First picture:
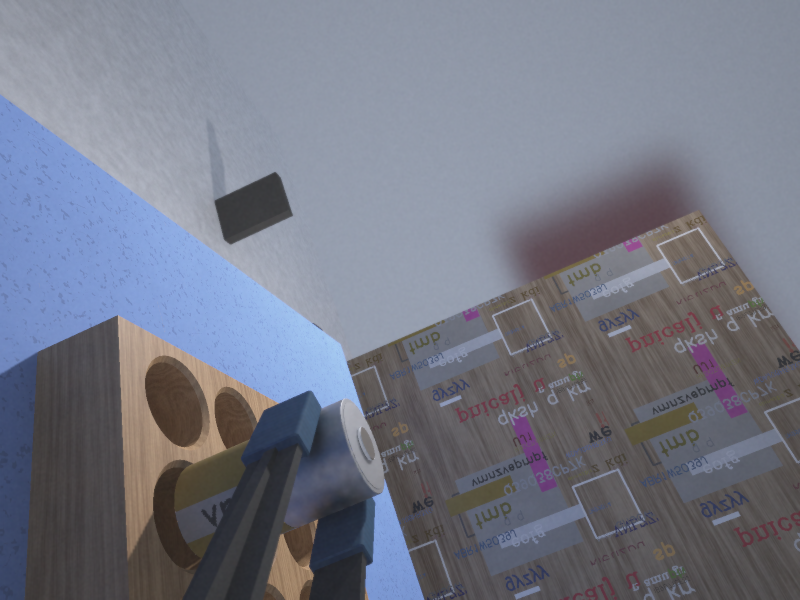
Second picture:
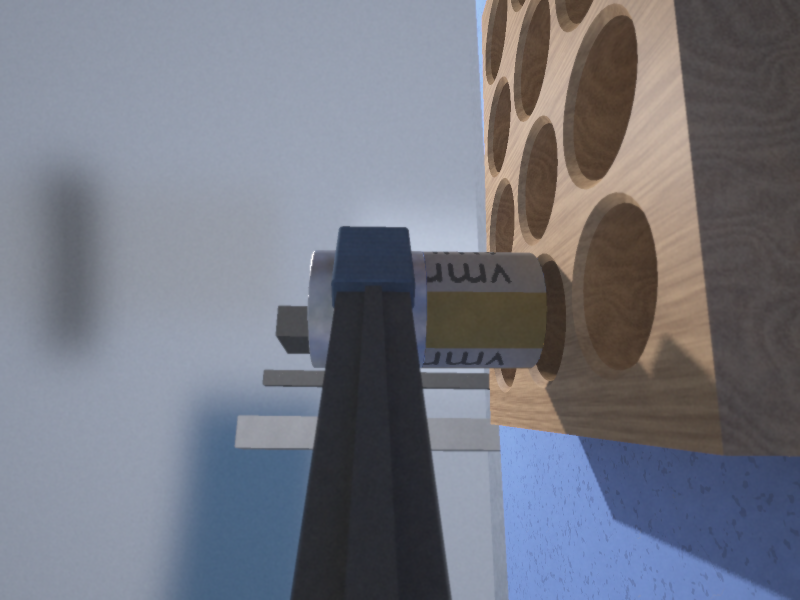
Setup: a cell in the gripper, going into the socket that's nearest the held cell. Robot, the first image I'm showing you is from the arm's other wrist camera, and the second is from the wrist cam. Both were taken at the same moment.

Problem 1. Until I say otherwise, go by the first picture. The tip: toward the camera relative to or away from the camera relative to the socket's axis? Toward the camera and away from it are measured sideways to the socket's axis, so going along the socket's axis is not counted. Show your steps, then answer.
The first picture: tip at (205, 511), socket at (191, 514)
The second picture: tip at (528, 310), socket at (541, 320)
Let g be the gap along the axis, d the offset away from the first picture's camera, and s the offset downward in the first picture
s ≈ 0.8 mm
In the first picture it looks 4.4 mm out along the axis: 0.84 g + 0.54 d = 4.4
In the second picture it looks -2.7 mm across the axis (down is positive): -0.89 d - 0.46 s = -2.7
Solving: g = 3.6 mm, d = 2.6 mm
Final answer: away
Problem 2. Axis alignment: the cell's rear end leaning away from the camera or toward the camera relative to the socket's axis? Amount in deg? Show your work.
If it were straight, the cell would be seen about 59° from end-on
It's seen about 58° from end-on
Its rear end leans 59 - 58 = 1° toward the camera, so its tip points away from the camera
Final answer: toward, 1°
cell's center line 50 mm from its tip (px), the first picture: (334, 456)
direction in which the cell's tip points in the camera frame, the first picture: [-0.91, 0.41, 0.10]
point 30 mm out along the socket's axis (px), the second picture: (436, 318)
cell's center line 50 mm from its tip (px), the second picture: (353, 309)
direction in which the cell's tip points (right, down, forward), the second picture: [1.00, 0.01, 0.05]
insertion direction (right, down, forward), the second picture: [1.00, 0.02, 0.05]
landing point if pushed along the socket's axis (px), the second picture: (540, 310)
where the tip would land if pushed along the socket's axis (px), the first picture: (196, 514)
